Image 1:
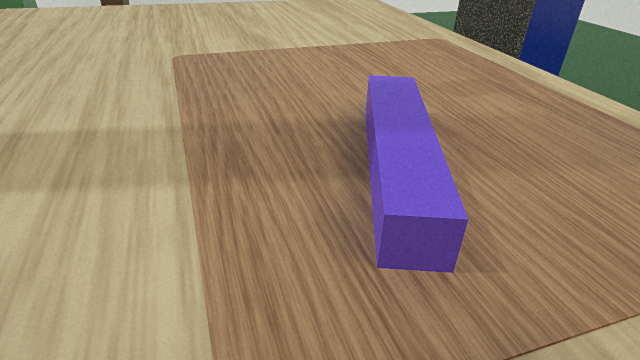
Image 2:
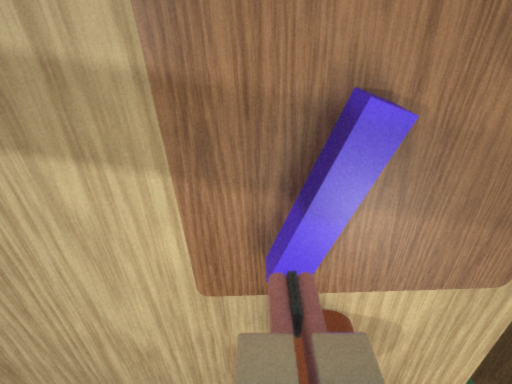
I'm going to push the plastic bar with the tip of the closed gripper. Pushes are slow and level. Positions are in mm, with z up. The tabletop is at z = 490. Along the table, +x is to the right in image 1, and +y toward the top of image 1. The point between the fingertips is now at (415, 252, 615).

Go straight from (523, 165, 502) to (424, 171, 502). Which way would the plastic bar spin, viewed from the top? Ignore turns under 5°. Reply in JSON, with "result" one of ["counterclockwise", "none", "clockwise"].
{"result": "clockwise"}
